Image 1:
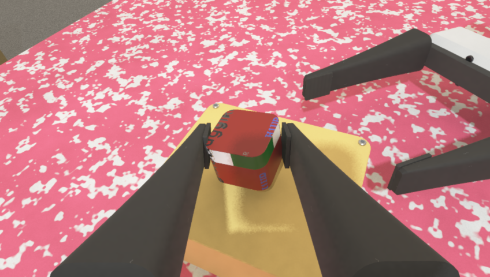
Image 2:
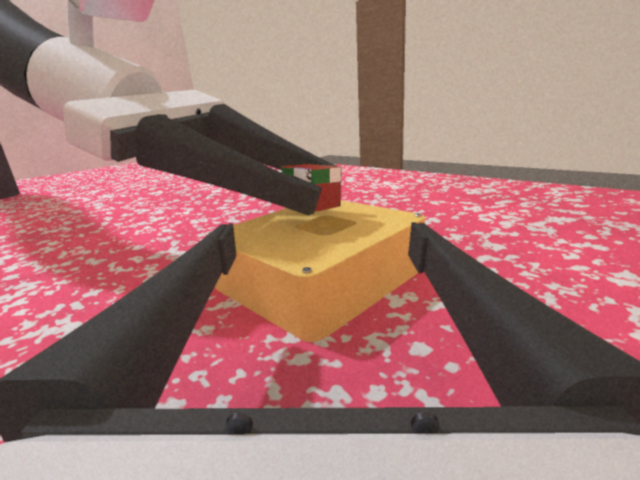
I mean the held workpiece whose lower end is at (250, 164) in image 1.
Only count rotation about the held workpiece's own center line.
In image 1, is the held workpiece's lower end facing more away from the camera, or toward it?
Away

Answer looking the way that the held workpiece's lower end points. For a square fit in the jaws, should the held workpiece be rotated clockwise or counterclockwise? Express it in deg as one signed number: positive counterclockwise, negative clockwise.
23
